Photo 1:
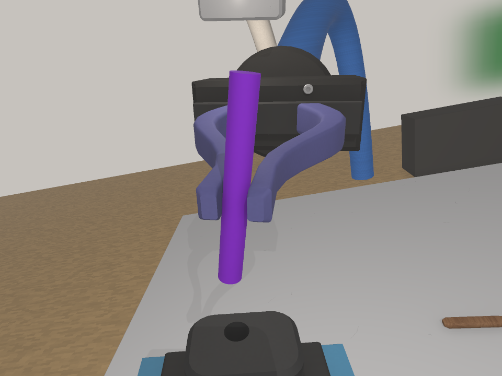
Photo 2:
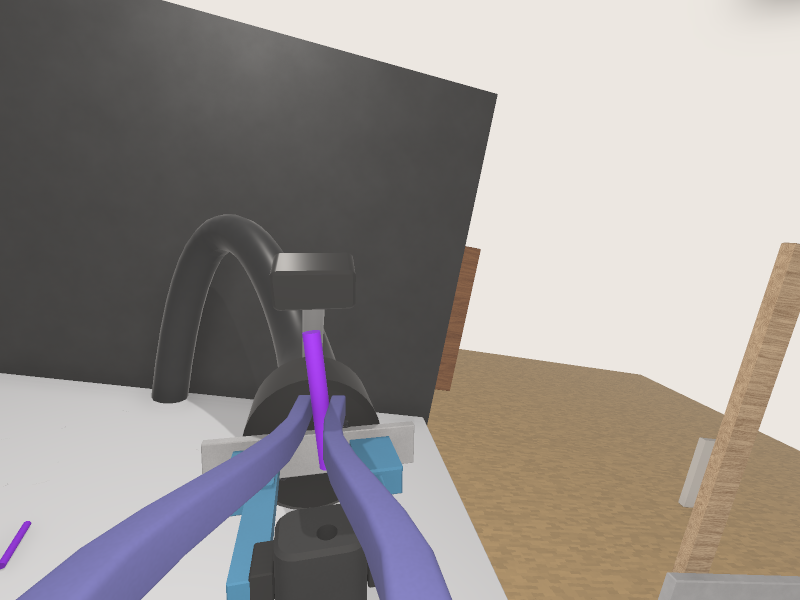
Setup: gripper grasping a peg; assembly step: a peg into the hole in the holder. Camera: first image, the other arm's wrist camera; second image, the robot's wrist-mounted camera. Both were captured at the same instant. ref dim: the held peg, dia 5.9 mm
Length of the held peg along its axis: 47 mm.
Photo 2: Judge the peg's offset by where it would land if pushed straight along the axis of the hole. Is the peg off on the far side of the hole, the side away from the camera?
Yes
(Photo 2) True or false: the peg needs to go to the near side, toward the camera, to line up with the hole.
True
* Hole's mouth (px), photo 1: (236, 331)
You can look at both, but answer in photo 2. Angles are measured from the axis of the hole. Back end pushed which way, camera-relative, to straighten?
Toward the camera.
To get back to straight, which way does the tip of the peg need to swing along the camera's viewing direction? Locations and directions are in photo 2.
Away from the camera
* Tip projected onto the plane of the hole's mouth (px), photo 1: (234, 344)
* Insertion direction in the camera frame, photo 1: [0.03, 0.93, 0.36]
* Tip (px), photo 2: (328, 465)
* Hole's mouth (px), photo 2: (327, 532)
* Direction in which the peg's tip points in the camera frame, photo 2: [0.09, 0.99, 0.14]
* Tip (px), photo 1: (229, 276)
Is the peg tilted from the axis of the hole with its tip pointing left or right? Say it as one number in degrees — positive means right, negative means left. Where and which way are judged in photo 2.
6.5
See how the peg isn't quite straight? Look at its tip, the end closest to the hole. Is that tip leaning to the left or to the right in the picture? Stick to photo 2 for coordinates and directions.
Right
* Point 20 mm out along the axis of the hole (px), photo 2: (326, 479)
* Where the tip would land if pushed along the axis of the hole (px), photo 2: (328, 522)
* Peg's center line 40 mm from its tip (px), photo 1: (242, 112)
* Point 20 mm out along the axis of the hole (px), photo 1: (233, 272)
